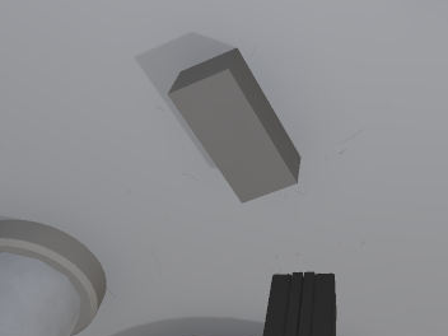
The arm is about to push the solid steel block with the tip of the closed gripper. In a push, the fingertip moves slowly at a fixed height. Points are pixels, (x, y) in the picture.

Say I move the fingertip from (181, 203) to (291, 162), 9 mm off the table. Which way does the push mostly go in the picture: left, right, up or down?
right

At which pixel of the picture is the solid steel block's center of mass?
(239, 128)

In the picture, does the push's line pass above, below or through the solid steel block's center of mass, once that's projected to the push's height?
Below it

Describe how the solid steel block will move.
It slides, and turns counterclockwise by about 40° (seen from above).
